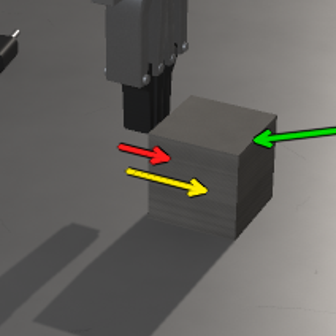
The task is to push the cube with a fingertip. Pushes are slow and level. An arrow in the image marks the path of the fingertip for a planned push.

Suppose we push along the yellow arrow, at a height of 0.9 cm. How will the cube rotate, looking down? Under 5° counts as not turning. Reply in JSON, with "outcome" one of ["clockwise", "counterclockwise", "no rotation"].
{"outcome": "no rotation"}

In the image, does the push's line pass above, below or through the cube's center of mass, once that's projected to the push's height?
Through it

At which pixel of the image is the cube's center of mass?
(212, 166)

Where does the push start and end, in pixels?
From (128, 171) to (203, 190)
